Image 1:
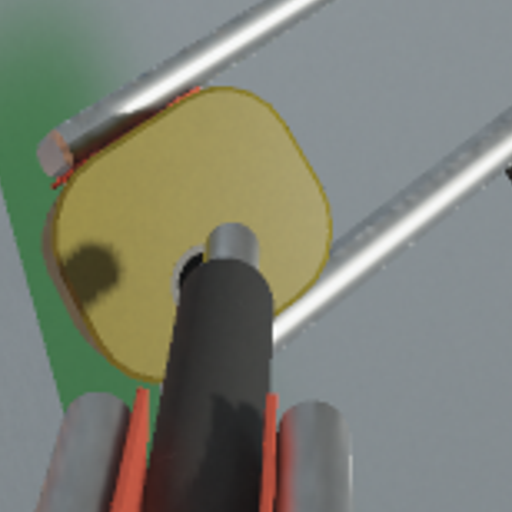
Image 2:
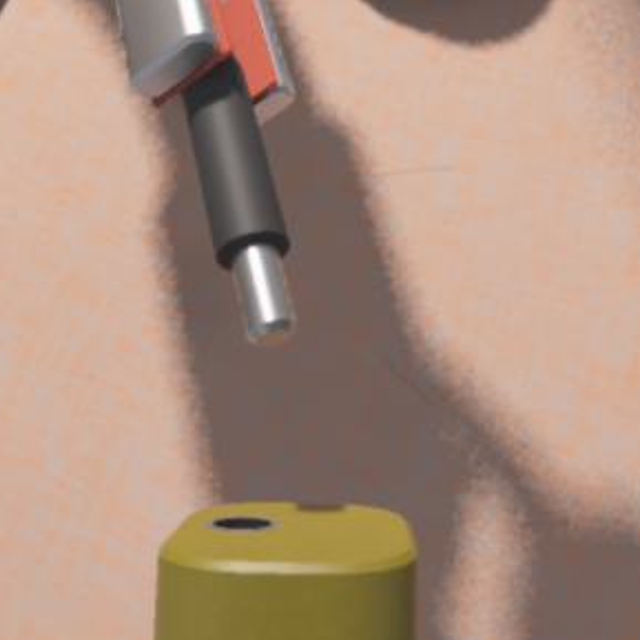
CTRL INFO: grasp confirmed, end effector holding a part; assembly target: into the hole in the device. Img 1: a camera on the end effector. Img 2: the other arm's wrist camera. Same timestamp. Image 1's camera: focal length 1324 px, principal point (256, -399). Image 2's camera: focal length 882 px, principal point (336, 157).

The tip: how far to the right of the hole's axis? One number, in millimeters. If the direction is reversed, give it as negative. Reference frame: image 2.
+2.7
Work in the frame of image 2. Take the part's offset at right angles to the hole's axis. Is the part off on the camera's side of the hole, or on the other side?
the camera's side
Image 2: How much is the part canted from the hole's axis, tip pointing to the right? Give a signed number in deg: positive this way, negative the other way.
+13.6
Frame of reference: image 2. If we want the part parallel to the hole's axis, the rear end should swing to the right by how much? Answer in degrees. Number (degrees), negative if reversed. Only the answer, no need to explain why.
+13.6
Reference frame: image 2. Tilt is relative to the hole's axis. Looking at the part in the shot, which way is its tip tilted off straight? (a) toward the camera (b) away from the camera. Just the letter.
a
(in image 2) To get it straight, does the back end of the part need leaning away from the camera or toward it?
Toward the camera
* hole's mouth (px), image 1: (206, 283)
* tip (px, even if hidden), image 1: (232, 246)
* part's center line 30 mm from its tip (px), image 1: (210, 438)
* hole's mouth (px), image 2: (242, 523)
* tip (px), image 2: (274, 338)
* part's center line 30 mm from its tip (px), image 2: (223, 125)
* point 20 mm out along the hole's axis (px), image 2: (249, 329)
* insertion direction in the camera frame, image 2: [-0.02, 0.98, -0.20]
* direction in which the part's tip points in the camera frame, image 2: [0.25, 0.78, -0.57]
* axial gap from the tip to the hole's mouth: 19.1 mm
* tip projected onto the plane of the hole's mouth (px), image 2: (268, 528)
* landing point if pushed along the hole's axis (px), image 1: (207, 248)
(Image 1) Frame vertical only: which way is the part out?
Toward the top
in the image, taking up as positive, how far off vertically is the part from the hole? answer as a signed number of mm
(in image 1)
+3.4 mm
